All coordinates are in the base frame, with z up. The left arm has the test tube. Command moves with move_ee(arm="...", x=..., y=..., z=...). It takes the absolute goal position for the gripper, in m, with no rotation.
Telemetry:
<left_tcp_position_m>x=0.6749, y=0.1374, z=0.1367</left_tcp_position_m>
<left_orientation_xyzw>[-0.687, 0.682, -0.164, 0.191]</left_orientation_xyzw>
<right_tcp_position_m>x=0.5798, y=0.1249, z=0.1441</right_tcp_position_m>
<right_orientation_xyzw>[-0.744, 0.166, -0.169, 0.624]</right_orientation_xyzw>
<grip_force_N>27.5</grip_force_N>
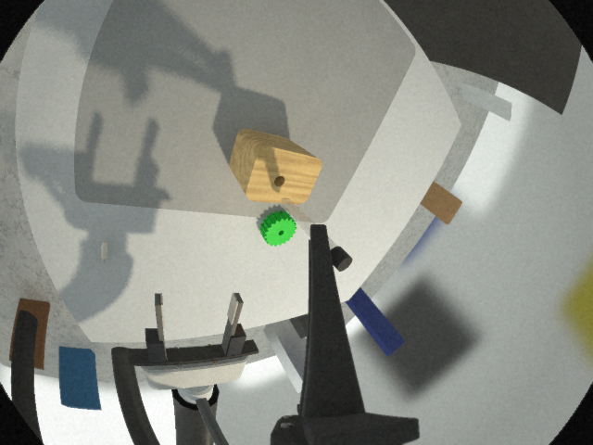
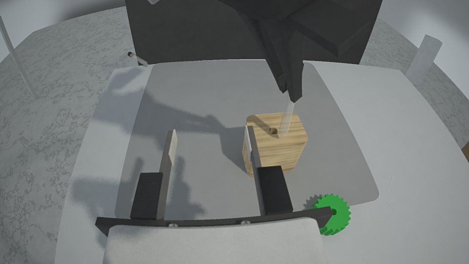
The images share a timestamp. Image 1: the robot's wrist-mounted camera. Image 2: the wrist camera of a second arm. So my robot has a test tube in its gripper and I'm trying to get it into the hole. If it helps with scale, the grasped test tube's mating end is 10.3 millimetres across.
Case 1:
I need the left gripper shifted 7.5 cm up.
move_ee(arm="left", x=0.6749, y=0.1374, z=0.2117)

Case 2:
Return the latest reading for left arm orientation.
[-0.687, 0.682, -0.164, 0.191]

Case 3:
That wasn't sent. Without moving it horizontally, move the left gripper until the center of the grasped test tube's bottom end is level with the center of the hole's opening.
move_ee(arm="left", x=0.6749, y=0.1374, z=0.1301)
